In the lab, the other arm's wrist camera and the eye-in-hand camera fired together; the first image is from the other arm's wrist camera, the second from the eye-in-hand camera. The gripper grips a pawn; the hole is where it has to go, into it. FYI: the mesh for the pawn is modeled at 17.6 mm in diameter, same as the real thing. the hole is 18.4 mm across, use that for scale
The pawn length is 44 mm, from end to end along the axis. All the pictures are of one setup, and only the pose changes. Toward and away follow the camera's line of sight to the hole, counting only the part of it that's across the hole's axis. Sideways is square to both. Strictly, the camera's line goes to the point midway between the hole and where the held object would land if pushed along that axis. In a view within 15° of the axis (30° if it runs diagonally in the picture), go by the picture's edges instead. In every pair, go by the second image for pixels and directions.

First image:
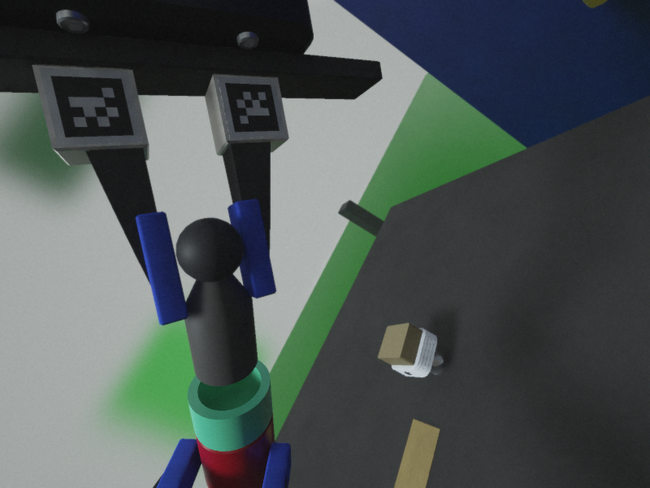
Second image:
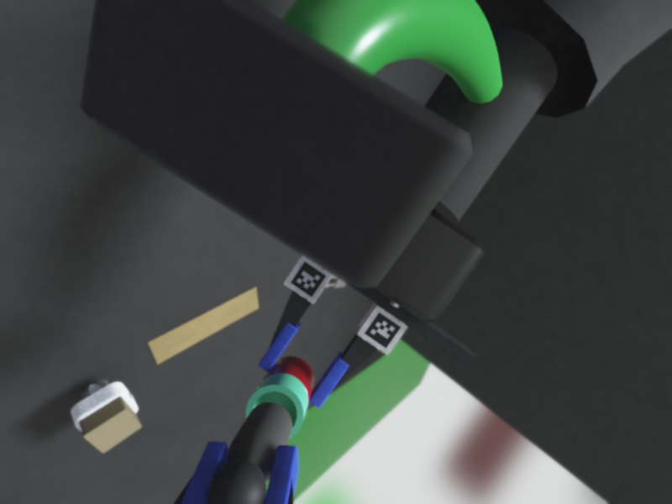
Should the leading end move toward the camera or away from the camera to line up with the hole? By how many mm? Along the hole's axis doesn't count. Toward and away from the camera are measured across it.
0.0 mm

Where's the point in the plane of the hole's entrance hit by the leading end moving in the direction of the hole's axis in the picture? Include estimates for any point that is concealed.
(274, 413)

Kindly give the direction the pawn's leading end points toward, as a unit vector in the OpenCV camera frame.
[0.05, -0.01, 1.00]

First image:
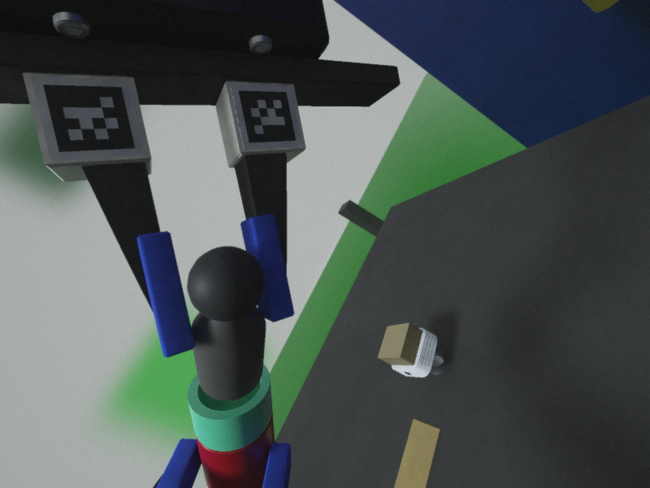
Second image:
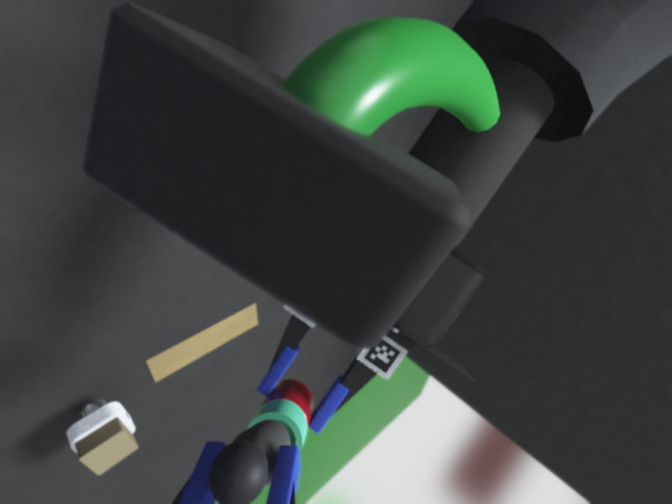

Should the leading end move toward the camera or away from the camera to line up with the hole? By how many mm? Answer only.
2.9 mm away

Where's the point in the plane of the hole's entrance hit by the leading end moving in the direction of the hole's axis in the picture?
(272, 433)

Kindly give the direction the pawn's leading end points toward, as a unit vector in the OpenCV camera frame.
[0.03, 0.33, 0.94]

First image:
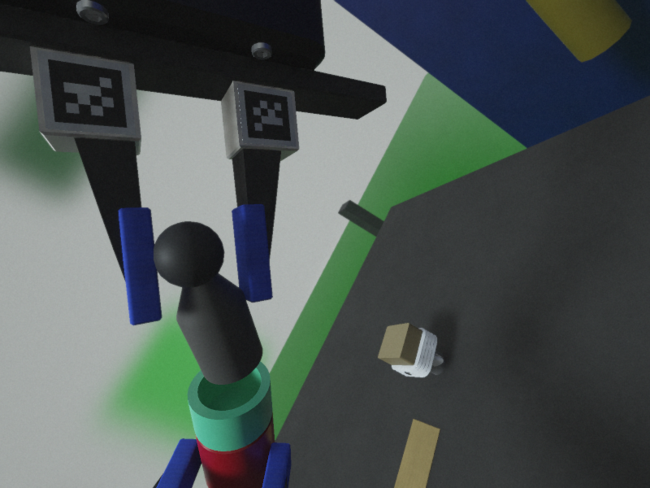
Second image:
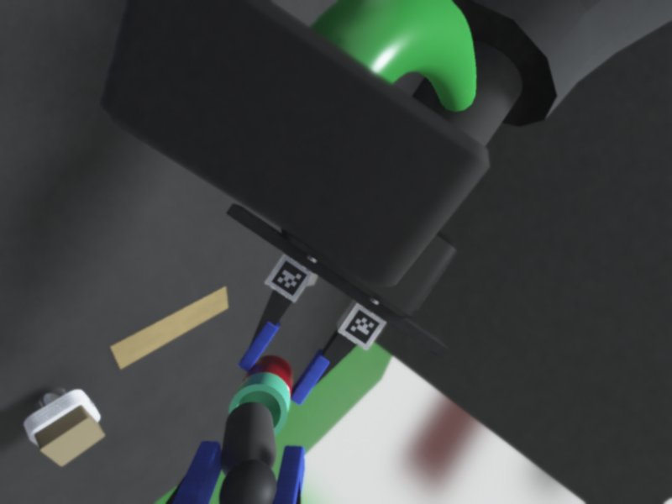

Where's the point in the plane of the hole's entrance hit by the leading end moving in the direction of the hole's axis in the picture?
(253, 412)

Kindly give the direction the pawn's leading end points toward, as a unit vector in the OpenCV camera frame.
[-0.25, -0.03, 0.97]

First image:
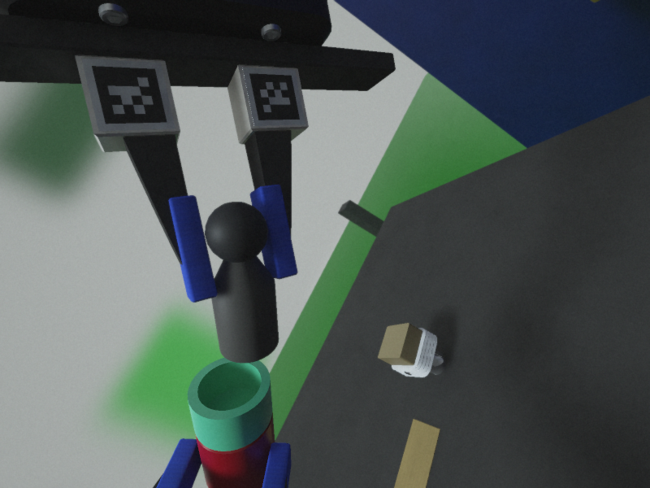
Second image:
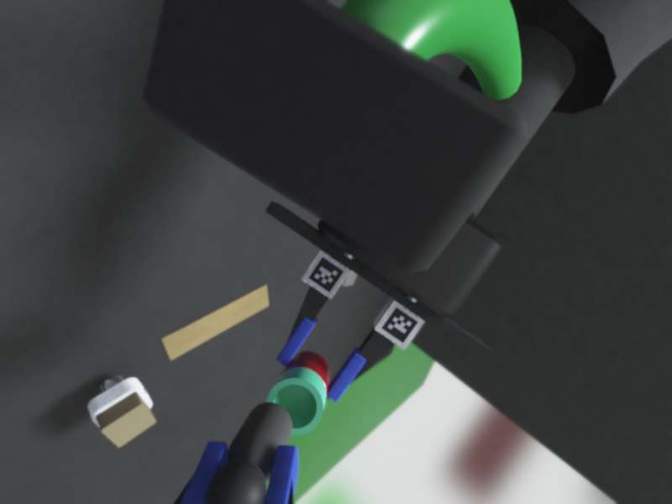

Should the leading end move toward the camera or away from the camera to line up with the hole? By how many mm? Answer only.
4.9 mm toward

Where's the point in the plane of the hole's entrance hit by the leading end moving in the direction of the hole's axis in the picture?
(276, 410)

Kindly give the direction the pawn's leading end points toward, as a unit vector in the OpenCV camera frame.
[0.05, -0.01, 1.00]

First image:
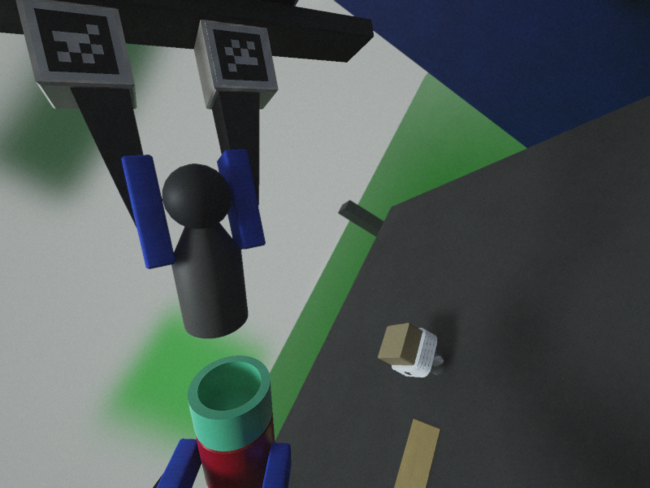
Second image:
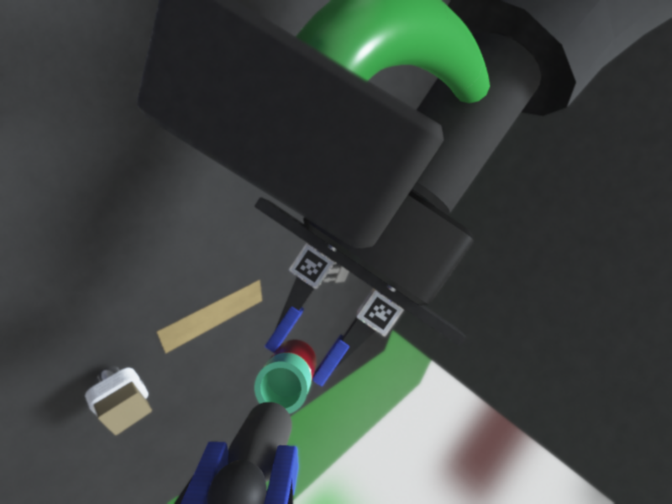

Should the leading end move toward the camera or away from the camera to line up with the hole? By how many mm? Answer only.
4.7 mm toward

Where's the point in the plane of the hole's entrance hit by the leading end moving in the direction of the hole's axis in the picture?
(280, 400)

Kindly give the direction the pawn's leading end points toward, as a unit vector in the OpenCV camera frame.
[0.05, -0.02, 1.00]
